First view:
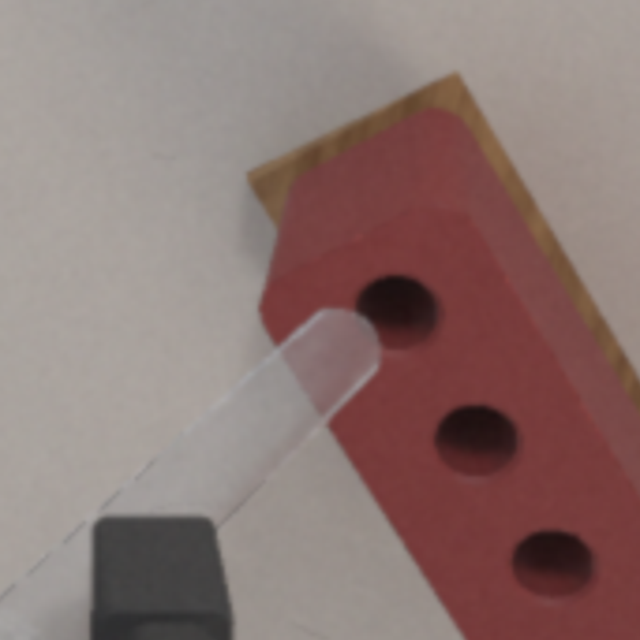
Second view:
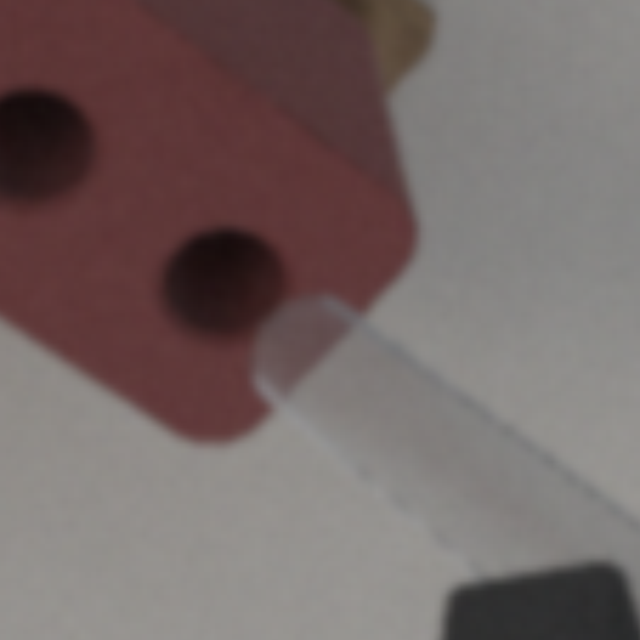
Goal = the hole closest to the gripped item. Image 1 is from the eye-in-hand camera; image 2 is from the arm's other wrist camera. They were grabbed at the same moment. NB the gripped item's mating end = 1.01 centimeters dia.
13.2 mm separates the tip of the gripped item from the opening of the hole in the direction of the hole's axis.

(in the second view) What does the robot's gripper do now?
Tilt the gripped item's back end 19.8 degrees to the left and 7.0 degrees away from the viewer, pivoting on its tip. Move the gripped item 6.1 mm to the left. Then guide it straight in.
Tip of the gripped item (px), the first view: (345, 343)
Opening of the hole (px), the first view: (395, 315)
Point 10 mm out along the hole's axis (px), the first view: (394, 346)
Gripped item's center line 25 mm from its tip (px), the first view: (253, 430)
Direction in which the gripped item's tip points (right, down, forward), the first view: [0.55, -0.35, 0.76]
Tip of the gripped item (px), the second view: (304, 350)
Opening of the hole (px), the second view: (225, 285)
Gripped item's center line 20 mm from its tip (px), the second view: (405, 430)
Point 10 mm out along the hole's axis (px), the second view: (229, 339)
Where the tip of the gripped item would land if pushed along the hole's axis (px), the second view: (294, 279)
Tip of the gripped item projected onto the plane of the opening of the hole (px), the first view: (350, 302)

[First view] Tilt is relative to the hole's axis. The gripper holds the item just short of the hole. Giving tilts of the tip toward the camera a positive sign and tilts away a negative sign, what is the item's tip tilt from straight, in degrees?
+3.0°

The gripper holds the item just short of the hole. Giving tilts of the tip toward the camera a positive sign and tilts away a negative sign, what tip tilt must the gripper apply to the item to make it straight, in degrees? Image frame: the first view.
-3.0°

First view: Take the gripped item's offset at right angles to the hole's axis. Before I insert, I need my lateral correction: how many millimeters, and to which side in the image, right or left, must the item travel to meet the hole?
5.9 mm, right

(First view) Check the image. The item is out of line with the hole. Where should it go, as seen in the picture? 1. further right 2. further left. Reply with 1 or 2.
1
